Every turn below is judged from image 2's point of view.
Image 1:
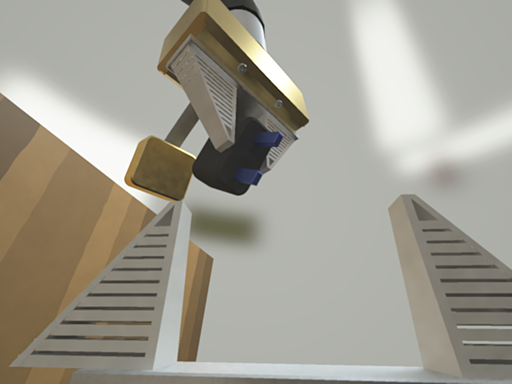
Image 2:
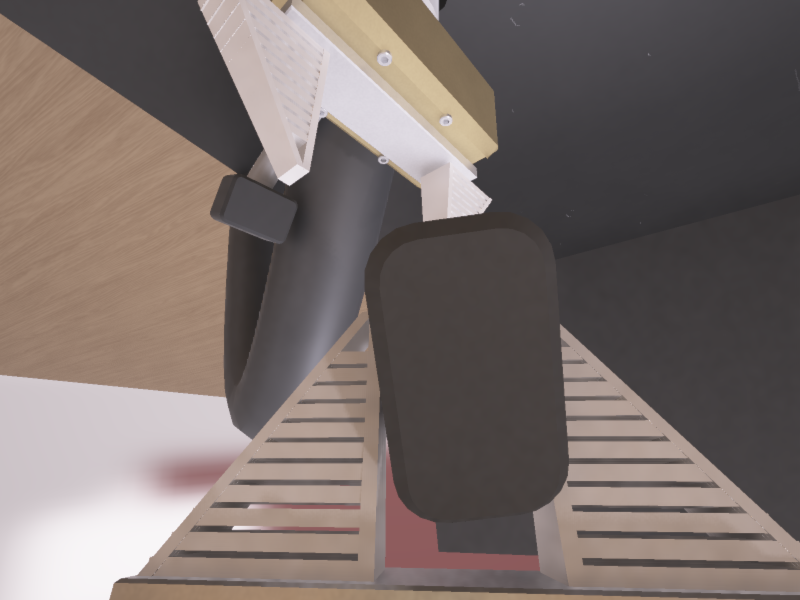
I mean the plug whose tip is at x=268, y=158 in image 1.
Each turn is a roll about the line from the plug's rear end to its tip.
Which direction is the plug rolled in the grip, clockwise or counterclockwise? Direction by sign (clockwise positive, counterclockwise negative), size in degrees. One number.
-5
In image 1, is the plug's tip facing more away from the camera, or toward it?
Toward
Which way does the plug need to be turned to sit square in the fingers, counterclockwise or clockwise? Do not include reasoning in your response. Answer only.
Clockwise
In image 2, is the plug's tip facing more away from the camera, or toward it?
Away
